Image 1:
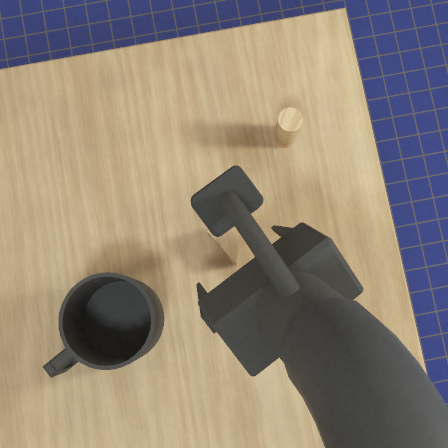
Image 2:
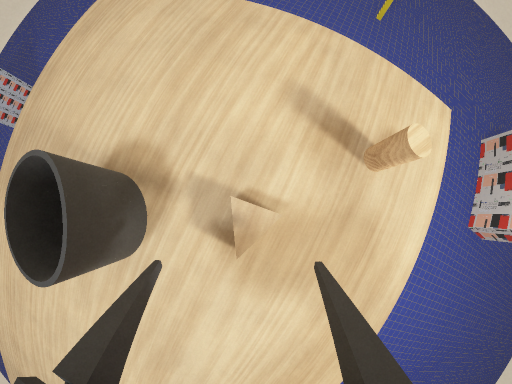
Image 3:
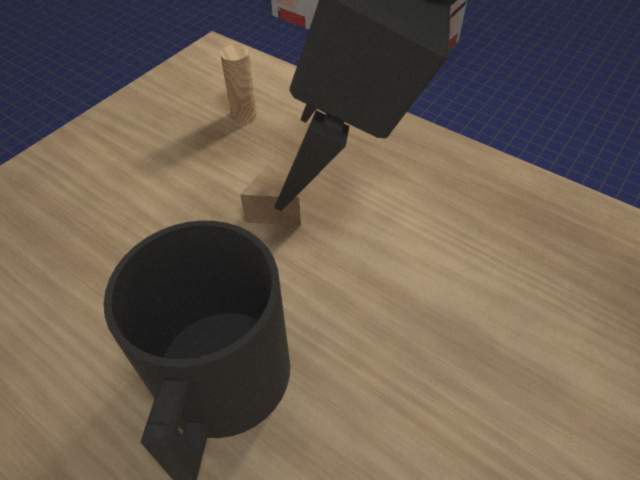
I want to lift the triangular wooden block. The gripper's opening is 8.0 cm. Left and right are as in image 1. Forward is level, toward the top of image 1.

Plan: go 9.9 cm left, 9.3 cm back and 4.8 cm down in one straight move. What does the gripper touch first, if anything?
The mug
